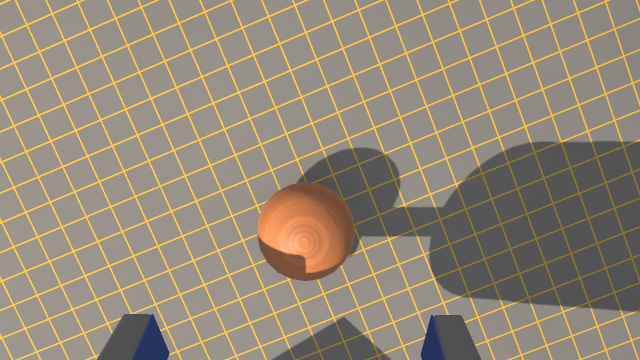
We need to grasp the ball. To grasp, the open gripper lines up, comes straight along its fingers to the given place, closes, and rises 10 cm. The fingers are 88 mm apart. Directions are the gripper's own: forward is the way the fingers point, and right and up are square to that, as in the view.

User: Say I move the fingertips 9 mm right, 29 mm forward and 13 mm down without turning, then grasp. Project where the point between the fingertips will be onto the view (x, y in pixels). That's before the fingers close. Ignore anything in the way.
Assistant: (321, 289)

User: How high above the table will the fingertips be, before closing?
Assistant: 23 mm

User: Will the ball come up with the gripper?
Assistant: No

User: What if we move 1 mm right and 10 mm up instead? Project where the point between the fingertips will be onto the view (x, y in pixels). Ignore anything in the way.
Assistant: (294, 316)

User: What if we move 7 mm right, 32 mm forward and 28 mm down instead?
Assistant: (317, 305)

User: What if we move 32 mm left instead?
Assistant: (198, 334)

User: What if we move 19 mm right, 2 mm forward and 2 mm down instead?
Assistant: (350, 332)

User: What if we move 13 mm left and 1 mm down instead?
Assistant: (255, 337)
